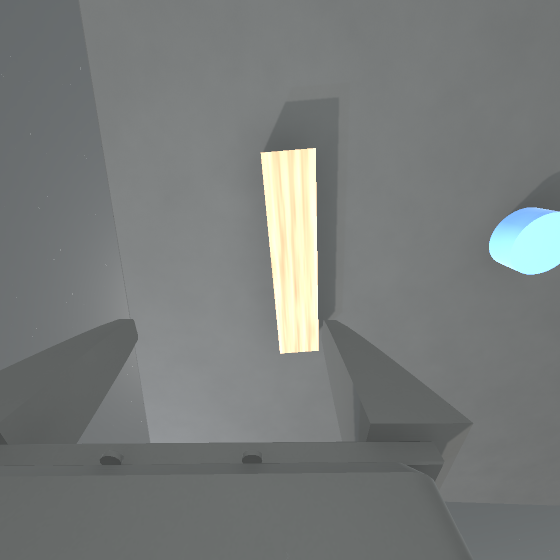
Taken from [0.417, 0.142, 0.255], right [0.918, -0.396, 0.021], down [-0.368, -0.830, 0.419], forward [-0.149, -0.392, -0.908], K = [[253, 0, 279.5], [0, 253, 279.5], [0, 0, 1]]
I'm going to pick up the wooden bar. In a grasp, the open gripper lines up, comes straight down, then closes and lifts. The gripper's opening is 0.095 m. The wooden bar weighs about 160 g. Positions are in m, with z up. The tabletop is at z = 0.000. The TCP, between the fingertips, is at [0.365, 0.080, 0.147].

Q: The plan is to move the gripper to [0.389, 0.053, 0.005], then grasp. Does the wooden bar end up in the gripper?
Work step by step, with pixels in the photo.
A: Open fingertips: [238, 259] and [329, 260]
Their height above the table: 0.005 m
Way in: clear.
The fingers overlap it by 0.024 m from their tips.
Width at the pads: 0.045 m
Once gripped, the pads press on it head-on.
Weight: about 160 g
Center of mass: [293, 263], 0.001 m horizontally from the middle of where it's gripped
The pads can hold that.
Answer: Yes

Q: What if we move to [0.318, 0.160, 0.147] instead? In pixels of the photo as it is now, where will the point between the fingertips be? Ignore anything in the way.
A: [38, 222]

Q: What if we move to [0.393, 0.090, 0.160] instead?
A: [271, 307]

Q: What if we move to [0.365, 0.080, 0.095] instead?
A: [241, 284]

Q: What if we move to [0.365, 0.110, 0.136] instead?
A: [205, 270]

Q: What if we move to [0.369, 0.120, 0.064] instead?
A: [226, 220]

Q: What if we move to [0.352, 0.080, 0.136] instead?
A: [213, 324]

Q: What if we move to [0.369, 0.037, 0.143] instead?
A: [271, 377]
